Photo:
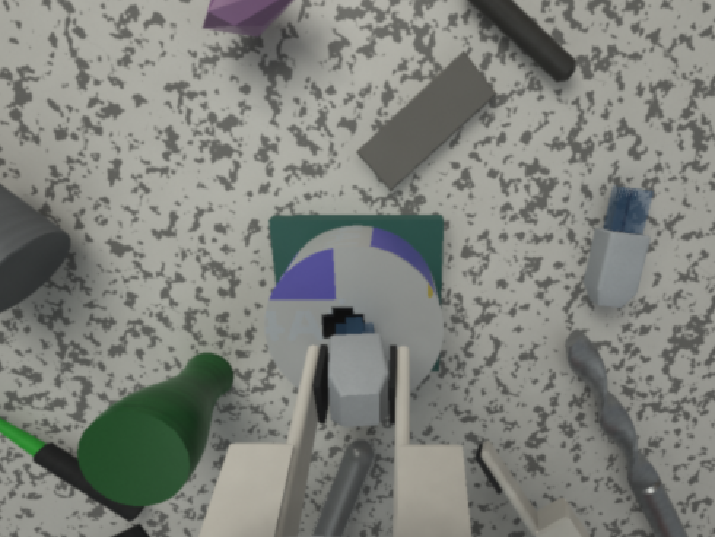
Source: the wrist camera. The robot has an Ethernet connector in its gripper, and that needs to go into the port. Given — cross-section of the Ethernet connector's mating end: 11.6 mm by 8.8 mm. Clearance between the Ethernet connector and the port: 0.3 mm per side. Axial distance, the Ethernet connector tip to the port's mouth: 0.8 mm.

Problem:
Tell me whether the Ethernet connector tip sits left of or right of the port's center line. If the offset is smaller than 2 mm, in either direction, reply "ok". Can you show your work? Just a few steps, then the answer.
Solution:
Tip at (354, 332), port at (343, 326)
Gap along the axis ≈ 0.8 mm
Pushed straight in, it lands at (354, 331)
Its miss has a component of 12.1 px right
Scale that way ≈ 3.18 px/mm
Offset = 12.1 / 3.18 = 3.8 mm
Answer: Right

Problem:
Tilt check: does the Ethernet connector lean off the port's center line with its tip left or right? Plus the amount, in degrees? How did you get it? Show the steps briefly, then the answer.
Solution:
Tip at (354, 332)
30 mm back along its center line: (358, 383)
If it were straight, that would be at (346, 383)
The difference has a component of 12.2 px right
At about 3.89 px/mm, that's 12.2 / 3.89 = 3.1 mm
Its back end leans asin(3.1 / 30) = 6° that way, so its tip points left
Answer: 6° left

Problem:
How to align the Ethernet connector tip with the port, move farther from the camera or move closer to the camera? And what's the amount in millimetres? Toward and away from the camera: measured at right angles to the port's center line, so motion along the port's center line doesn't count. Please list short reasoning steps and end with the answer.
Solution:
Tip at (354, 332), port at (343, 326)
Gap along the axis ≈ 0.8 mm
Pushed straight in, it lands at (354, 331)
Its miss has a component of 3.4 px farther from the camera
Scale that way ≈ 2.85 px/mm
Offset = 3.4 / 2.85 = 1.2 mm
Answer: 1.2 mm closer

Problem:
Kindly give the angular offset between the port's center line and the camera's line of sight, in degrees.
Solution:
26

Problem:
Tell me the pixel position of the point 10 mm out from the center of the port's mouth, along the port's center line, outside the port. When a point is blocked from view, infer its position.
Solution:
(340, 340)

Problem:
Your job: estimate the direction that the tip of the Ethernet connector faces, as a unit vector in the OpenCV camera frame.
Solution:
[-0.14, -0.38, 0.91]
